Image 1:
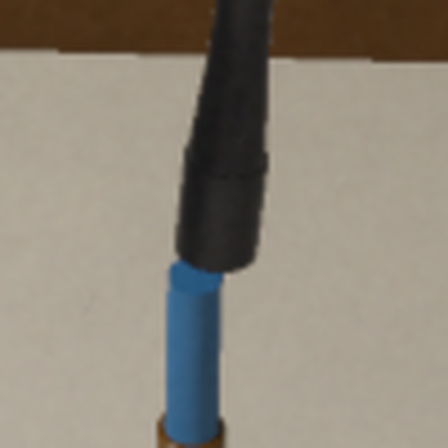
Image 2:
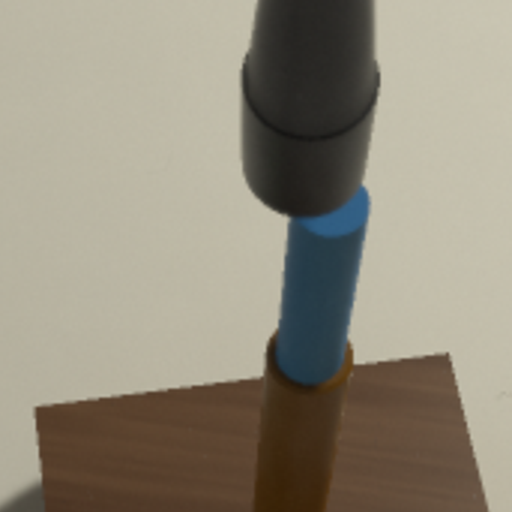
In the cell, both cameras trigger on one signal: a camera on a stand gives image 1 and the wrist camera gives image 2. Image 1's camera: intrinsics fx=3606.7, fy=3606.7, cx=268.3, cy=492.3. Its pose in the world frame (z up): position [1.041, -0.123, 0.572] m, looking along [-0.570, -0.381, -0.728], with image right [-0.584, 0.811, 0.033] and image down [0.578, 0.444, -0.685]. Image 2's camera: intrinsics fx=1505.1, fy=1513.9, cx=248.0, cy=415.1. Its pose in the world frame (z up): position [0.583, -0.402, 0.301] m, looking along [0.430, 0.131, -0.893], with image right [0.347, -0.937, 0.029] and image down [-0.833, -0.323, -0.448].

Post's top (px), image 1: (195, 275)
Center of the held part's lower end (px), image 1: (215, 250)
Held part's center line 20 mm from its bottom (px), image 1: (227, 149)
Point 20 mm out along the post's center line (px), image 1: (197, 186)
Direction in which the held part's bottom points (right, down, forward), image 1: [-0.11, 0.79, 0.61]
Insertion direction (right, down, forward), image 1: [-0.03, 0.68, 0.73]
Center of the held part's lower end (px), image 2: (304, 162)
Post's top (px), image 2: (330, 202)
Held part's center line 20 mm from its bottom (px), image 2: (311, 71)
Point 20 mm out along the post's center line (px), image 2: (345, 92)
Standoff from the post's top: 7 mm
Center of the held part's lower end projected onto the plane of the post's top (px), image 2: (300, 198)
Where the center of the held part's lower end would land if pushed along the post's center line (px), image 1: (214, 281)

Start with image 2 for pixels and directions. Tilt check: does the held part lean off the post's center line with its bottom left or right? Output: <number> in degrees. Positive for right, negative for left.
1

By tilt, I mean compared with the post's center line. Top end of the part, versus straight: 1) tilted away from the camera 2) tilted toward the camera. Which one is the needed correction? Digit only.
1
